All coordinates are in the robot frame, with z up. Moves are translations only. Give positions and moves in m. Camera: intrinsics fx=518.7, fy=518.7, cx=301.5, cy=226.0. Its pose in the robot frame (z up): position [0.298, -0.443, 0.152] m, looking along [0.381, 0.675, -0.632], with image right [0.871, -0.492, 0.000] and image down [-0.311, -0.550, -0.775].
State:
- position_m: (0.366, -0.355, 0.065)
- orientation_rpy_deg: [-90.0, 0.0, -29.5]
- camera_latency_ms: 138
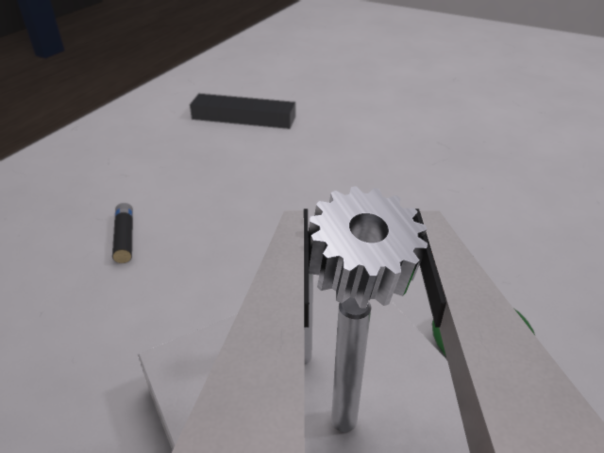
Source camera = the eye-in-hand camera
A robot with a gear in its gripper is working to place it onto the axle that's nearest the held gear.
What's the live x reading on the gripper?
0.366 m

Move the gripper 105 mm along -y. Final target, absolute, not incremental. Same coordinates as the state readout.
(0.366, -0.460, 0.065)
